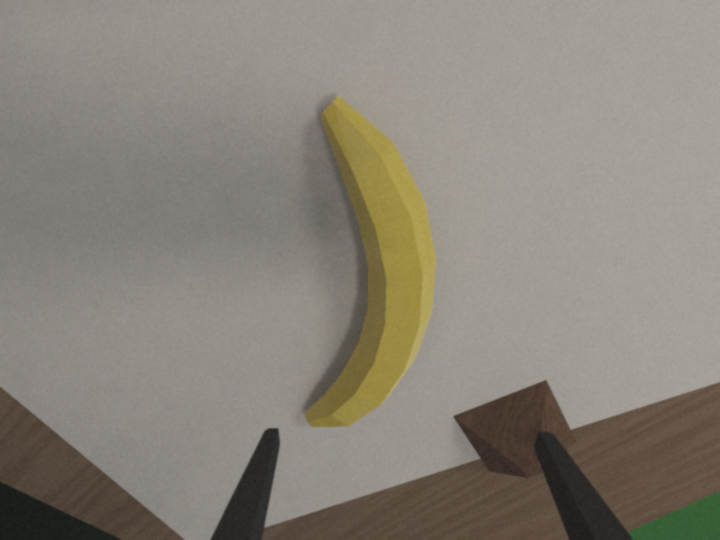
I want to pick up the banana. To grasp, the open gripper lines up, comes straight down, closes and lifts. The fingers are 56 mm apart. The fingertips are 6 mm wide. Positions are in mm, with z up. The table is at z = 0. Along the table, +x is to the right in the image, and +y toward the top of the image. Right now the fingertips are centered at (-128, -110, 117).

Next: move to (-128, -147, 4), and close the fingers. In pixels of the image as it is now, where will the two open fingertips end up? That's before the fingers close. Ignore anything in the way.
(326, 302) and (437, 304)

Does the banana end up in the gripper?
Yes.
